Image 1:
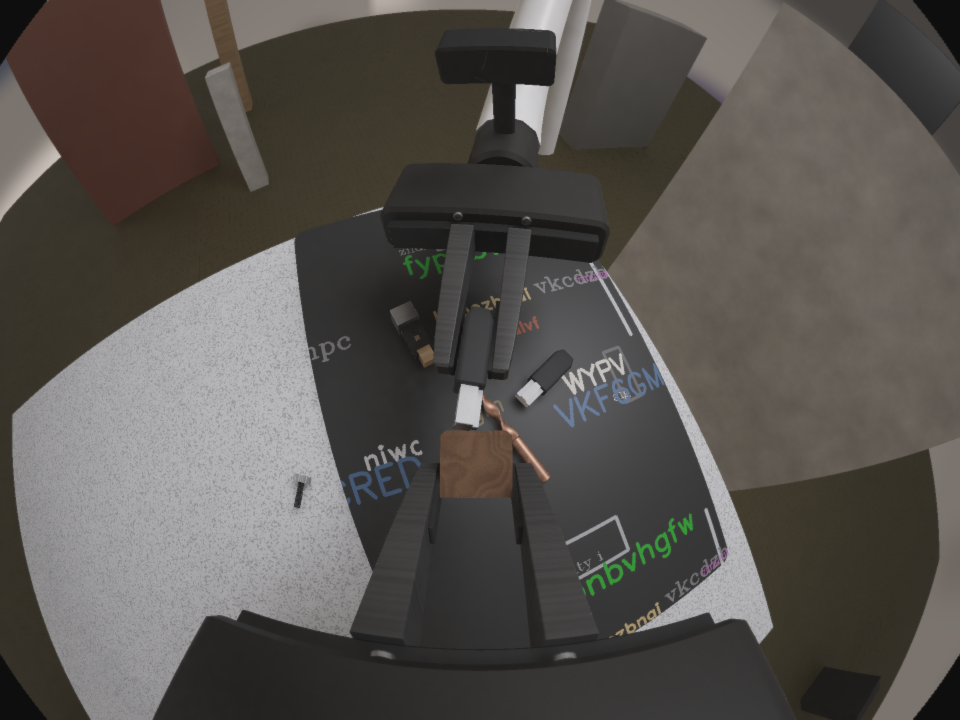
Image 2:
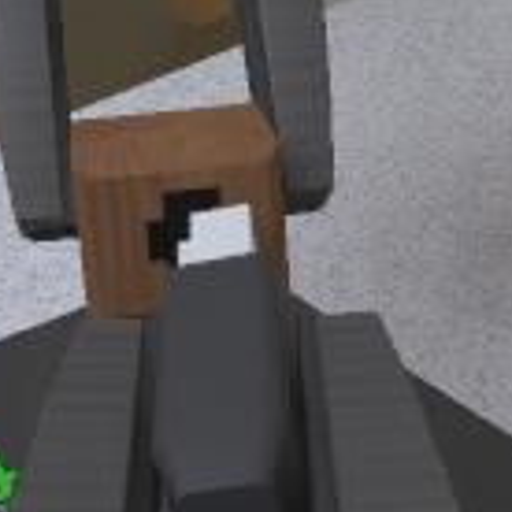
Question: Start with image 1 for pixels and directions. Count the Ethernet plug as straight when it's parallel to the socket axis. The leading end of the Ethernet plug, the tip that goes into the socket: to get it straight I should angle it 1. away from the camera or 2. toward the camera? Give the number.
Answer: 1

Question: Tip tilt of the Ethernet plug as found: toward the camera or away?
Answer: As found, the tip is tilted 10° toward the camera.

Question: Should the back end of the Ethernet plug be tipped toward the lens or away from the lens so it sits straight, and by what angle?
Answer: Toward the lens, 10°

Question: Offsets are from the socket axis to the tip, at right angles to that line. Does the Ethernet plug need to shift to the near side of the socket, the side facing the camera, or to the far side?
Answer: near

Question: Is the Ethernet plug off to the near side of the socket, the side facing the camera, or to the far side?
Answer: far

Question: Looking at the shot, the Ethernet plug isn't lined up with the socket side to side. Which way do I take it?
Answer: Right

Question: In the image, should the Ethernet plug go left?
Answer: No

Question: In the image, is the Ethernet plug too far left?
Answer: Yes

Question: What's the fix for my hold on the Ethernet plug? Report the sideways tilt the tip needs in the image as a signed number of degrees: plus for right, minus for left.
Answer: 7°

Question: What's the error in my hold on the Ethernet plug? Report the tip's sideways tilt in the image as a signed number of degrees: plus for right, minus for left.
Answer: -7°
